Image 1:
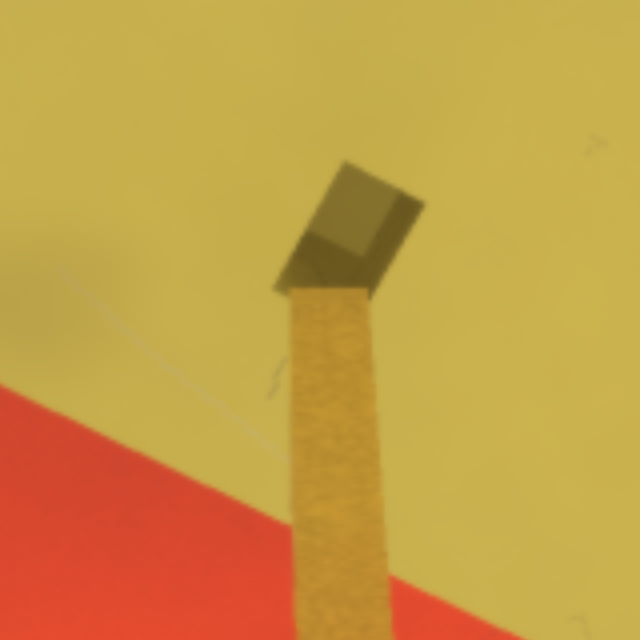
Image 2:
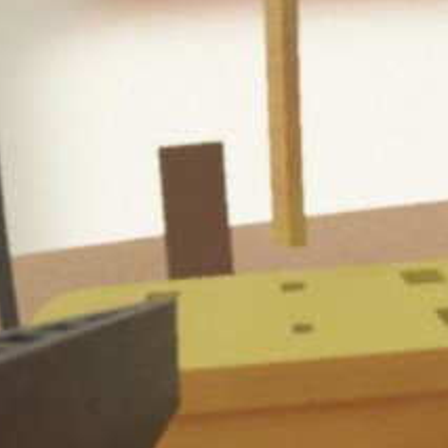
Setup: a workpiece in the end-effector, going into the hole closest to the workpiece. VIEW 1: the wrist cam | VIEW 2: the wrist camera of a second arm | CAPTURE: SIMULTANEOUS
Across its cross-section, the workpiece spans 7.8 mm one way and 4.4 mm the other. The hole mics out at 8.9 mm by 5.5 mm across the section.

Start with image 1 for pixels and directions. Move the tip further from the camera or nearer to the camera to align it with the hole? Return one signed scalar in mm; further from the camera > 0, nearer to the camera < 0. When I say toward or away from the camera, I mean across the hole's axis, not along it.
-3
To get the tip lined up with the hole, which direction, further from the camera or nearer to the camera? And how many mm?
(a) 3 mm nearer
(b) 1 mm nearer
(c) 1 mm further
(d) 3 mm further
a
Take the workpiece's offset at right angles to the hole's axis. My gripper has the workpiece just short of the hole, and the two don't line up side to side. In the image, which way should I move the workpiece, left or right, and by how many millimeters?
Right, 2 mm
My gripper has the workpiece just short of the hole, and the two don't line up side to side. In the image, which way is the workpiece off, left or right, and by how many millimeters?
Left, 2 mm
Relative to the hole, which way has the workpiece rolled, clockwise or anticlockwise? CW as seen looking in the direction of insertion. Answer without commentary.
anticlockwise
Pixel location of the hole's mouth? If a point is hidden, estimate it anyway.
(348, 246)
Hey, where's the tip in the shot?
(328, 353)
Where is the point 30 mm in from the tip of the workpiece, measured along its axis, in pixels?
(338, 583)
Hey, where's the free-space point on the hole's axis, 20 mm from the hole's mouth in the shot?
(361, 384)
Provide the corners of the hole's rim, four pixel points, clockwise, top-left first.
(344, 160), (426, 203), (352, 331), (271, 289)
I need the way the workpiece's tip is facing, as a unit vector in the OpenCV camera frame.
[0.00, -0.56, 0.83]
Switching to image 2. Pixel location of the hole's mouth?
(293, 286)
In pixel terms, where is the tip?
(289, 244)
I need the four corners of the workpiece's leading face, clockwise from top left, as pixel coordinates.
(272, 244), (289, 241), (306, 245), (289, 248)
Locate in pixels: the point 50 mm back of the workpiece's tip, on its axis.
(281, 19)
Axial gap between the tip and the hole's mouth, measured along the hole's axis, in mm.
9 mm
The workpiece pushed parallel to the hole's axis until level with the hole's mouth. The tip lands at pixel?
(292, 283)
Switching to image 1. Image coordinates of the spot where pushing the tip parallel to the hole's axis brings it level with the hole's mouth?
(323, 293)
